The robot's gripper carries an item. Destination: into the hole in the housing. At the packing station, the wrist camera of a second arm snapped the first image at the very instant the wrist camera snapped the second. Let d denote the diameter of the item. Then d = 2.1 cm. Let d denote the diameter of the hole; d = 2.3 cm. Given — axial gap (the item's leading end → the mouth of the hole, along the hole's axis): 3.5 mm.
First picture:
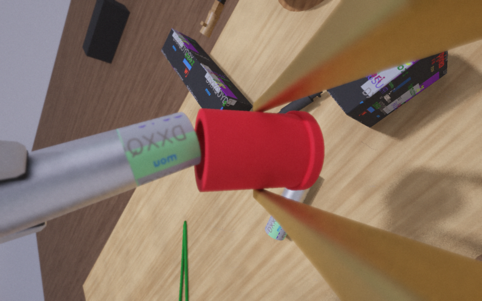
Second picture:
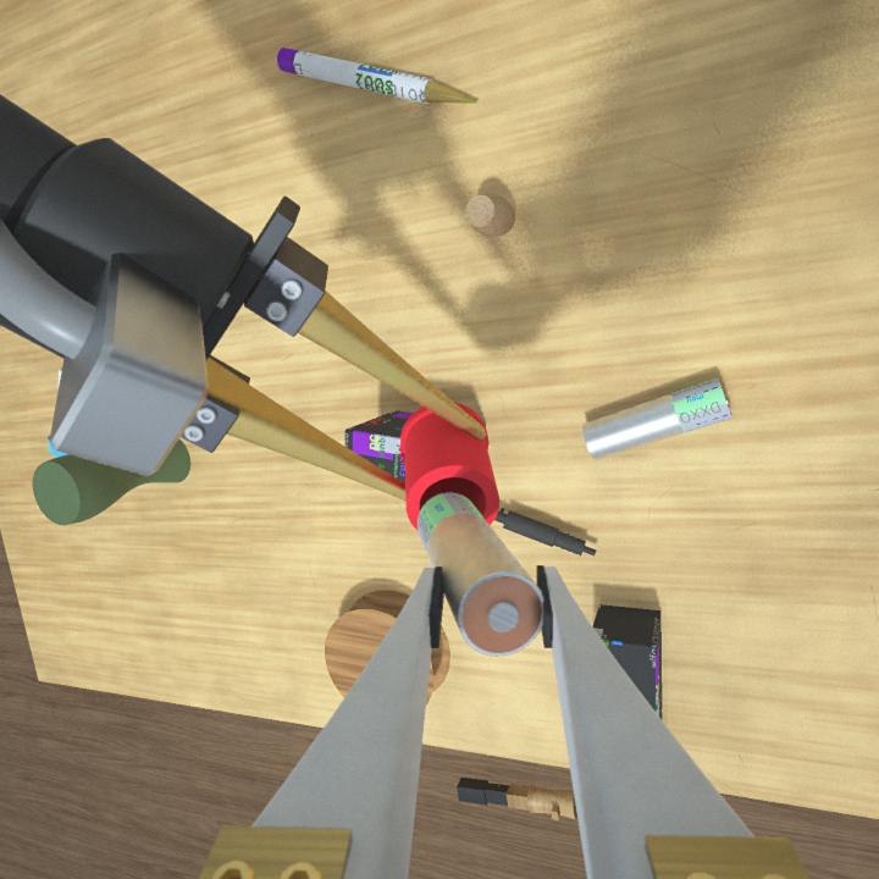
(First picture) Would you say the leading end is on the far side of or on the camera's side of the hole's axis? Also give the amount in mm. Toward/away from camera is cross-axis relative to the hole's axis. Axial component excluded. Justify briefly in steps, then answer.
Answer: The first picture: leading end at [190, 138], hole at [199, 150]
The second picture: leading end at [447, 522], hole at [452, 505]
Let g be the gap along the axis, d the offset away from the first picture's camera, and s the offset downward in the first picture
s ≈ -4.6 mm
In the first picture it looks 3.7 mm out along the axis: 0.99 g + 0.17 d = 3.7
In the second picture it looks -2.5 mm across the axis (right is positive): 0.69 d + 0.73 s = -2.5
Solving: g = 3.5 mm, d = 1.2 mm
Final answer: far side, 1.2 mm
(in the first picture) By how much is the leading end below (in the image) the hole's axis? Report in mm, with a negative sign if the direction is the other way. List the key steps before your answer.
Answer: Leading end at [190, 138], hole at [199, 150]
Gap along the axis ≈ 3.5 mm
Pushed straight in, it lands at [199, 138]
Its miss has a component of 11.9 px up in the image
Scale that way ≈ 2.57 px/mm
Offset = 11.9 / 2.57 = 4.6 mm
Final answer: -4.6
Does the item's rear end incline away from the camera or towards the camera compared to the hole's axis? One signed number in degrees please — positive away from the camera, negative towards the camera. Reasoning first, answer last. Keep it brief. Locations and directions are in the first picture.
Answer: If it were straight, the item would be seen about 83° from end-on
It's seen about 75° from end-on
Its rear end leans 83 - 75 = 8° towards the camera, so its leading end points away from the camera
Final answer: -8
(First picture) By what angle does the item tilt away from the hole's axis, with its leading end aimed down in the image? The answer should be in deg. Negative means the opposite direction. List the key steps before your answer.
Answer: Leading end at [190, 138]
50 mm back along its center line: [32, 188]
If it were straight, that would be at [30, 134]
The difference has a component of 52.4 px down in the image
At about 3.25 px/mm, that's 52.4 / 3.25 = 16.1 mm
Its rear end leans asin(16.1 / 50) = 19° that way, so its leading end points up in the image
Final answer: -19
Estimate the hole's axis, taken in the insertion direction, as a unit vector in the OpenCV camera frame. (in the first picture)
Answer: [0.94, 0.00, 0.33]
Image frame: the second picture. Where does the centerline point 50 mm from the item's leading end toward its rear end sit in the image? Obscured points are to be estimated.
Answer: [482, 580]
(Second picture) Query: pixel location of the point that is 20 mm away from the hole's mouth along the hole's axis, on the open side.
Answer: [458, 543]
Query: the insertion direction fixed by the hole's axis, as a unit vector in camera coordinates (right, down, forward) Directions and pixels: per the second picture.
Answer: [-0.06, -0.50, 0.87]
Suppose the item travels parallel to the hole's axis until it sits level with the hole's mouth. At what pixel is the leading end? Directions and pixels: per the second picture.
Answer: [447, 516]
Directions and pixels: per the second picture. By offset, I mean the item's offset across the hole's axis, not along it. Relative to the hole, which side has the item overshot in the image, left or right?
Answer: Left
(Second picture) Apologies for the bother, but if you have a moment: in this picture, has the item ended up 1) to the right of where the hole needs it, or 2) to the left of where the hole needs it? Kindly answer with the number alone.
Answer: 2
